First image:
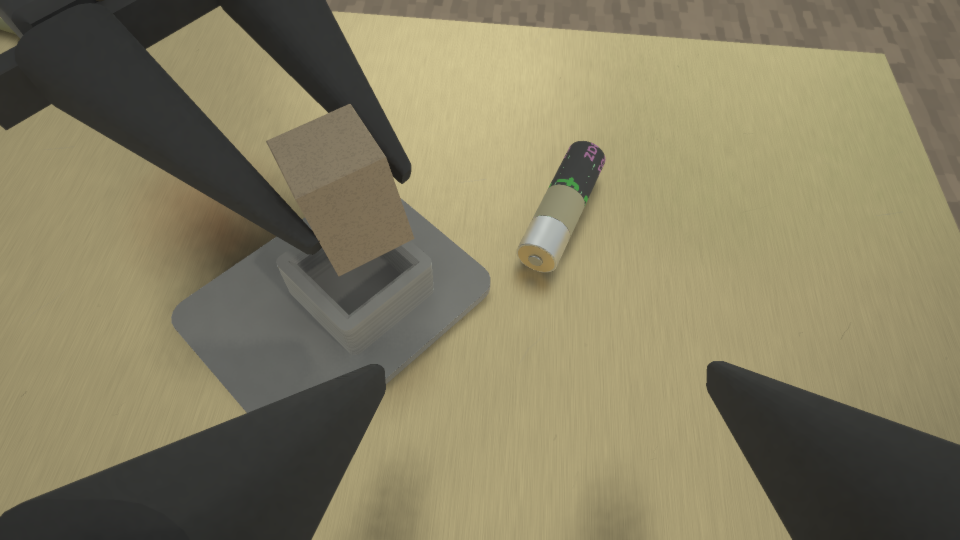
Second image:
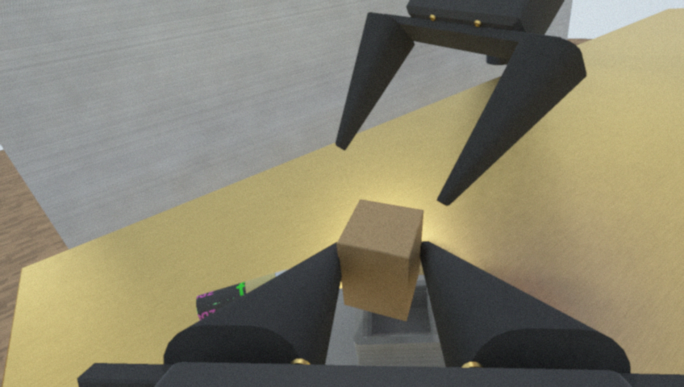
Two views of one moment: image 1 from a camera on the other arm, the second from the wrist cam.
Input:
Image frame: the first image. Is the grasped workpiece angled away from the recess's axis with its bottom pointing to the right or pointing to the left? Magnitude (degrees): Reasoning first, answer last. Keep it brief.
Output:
Bottom at (361, 230)
30 mm back along its center line: (335, 173)
If it were straight, that would be at (348, 175)
The difference has a component of 12.3 px to the left
At about 3.15 px/mm, that's 12.3 / 3.15 = 3.9 mm
Its top leans asin(3.9 / 30) = 7° that way, so its bottom points to the right
Final answer: 7 degrees right
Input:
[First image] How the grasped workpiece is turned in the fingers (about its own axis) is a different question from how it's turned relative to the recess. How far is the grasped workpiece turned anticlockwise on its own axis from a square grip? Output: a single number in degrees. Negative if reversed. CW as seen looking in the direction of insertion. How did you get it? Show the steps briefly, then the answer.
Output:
Across its bottom, its midline runs from (325, 248) to (396, 213)
Square in the fingers, that would run from (331, 255) to (391, 207)
So it's rolled about 17° clockwise
Final answer: -17
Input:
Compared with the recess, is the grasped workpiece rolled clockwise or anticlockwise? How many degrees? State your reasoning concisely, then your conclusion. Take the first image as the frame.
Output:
Across its bottom, its midline runs from (325, 248) to (396, 213)
Matched to the recess, that would run from (331, 255) to (391, 207)
So it's rolled about 17° clockwise
Final answer: 17 degrees clockwise
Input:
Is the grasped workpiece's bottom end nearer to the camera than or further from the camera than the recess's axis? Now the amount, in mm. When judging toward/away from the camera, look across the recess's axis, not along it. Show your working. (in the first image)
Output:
The first image: bottom at (361, 230), recess at (354, 261)
The second image: bottom at (383, 288), recess at (398, 306)
Let g be the gap along the axis, d the offset away from the first image's camera, and s the offset to the right in the first image
s ≈ 5.4 mm
In the first image it looks 10.2 mm out along the axis: 0.57 g + 0.82 d - 0.02 s = 10.2
In the second image it looks 9.0 mm out along the axis: 0.68 g - 0.64 d + 0.37 s = 9.0
Solving: g = 13.4 mm, d = 3.3 mm
Final answer: 3.3 mm further
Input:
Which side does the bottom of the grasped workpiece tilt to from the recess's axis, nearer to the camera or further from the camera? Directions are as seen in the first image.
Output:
nearer
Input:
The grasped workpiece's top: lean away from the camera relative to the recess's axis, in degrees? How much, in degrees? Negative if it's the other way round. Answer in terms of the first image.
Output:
4
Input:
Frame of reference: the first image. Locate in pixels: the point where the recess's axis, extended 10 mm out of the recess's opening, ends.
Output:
(350, 246)
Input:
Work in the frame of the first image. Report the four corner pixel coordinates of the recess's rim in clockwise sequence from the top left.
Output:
(295, 261), (359, 215), (412, 261), (348, 312)
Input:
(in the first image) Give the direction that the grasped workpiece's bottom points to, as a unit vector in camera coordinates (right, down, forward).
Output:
[0.11, 0.55, 0.83]
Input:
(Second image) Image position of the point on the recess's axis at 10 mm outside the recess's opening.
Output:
(396, 292)
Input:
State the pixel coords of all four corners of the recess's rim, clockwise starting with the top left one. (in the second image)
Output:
(368, 285), (426, 282), (433, 331), (366, 333)
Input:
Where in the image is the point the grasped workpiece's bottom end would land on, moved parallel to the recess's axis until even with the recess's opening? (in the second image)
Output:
(385, 307)
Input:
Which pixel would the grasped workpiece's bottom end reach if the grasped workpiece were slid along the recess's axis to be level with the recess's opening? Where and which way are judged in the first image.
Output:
(366, 251)
